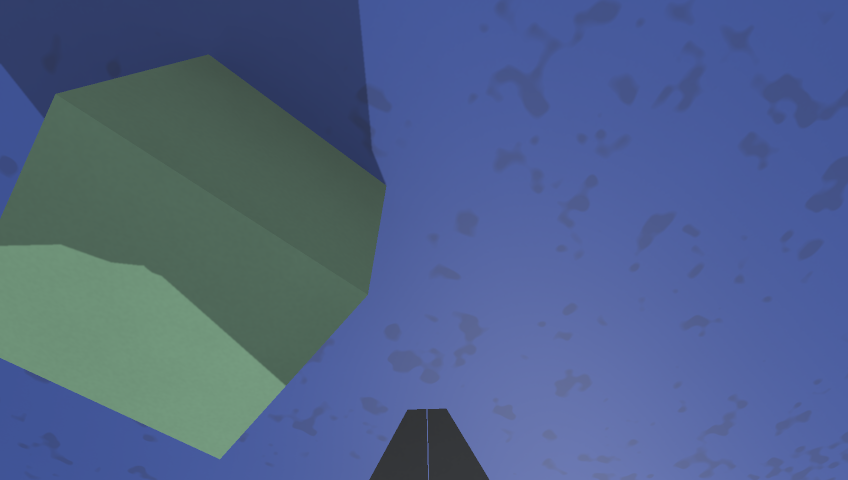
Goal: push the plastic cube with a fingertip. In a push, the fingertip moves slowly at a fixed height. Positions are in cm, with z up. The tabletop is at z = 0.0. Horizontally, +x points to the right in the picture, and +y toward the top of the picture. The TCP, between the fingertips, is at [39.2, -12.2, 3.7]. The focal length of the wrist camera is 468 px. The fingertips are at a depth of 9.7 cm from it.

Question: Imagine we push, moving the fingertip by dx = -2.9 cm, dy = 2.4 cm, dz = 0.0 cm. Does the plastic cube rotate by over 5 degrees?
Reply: No.

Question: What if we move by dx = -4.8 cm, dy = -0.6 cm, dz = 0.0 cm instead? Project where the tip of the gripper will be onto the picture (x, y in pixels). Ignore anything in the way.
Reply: [201, 443]
